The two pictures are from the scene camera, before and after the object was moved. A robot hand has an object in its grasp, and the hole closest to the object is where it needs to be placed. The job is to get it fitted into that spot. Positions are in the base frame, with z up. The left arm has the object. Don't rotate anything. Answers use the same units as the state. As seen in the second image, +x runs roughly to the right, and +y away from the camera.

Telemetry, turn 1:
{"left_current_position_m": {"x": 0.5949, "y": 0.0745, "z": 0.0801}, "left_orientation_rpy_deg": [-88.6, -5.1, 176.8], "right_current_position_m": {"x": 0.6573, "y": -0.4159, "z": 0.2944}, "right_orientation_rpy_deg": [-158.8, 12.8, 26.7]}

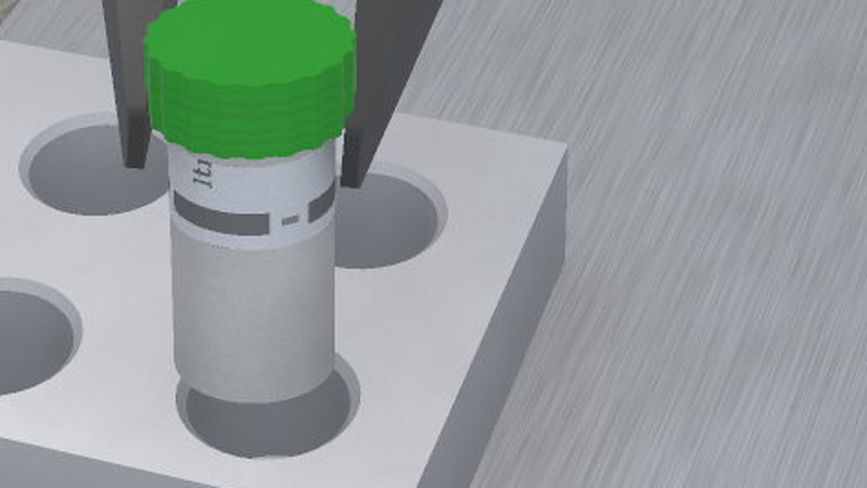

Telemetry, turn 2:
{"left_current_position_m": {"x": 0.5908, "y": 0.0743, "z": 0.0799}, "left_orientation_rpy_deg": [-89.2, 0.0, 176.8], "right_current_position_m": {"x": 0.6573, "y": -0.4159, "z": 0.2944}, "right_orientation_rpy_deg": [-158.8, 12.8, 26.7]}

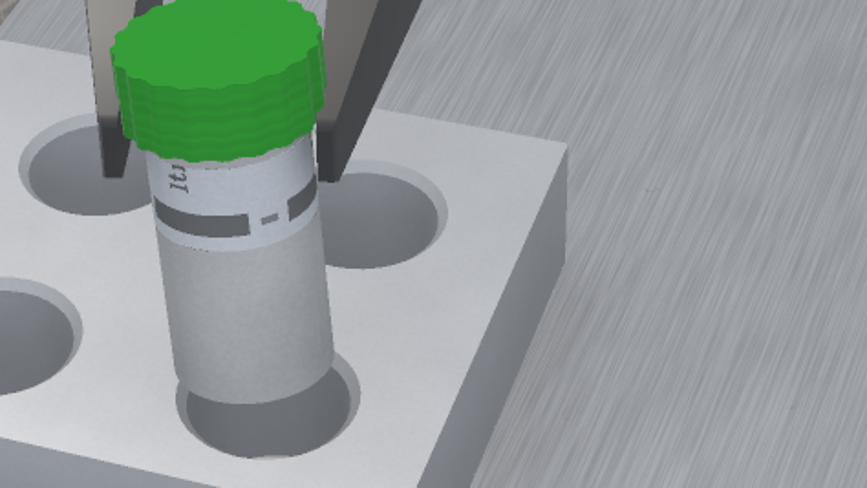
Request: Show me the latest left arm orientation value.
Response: [-89.2, 0.0, 176.8]

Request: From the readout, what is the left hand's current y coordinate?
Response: 0.0743 m

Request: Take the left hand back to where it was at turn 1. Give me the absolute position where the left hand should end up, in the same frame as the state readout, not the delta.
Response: {"x": 0.5949, "y": 0.0745, "z": 0.0801}

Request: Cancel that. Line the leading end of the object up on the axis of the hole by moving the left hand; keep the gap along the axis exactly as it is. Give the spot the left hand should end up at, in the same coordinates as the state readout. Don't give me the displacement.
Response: {"x": 0.5930, "y": 0.0709, "z": 0.0799}

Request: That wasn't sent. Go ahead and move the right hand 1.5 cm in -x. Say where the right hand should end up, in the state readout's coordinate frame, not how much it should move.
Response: {"x": 0.6423, "y": -0.4159, "z": 0.2944}
